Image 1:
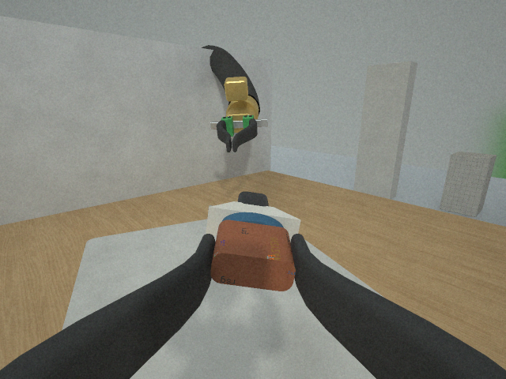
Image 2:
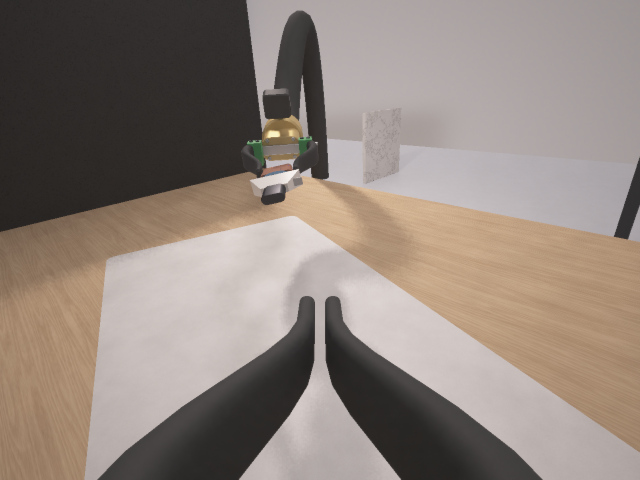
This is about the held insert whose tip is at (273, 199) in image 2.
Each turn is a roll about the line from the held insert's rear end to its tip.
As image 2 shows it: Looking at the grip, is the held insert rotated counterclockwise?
yes
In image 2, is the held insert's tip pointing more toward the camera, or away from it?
toward
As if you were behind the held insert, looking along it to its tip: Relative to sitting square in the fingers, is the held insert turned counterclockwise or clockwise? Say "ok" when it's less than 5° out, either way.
clockwise
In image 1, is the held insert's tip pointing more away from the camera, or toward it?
away
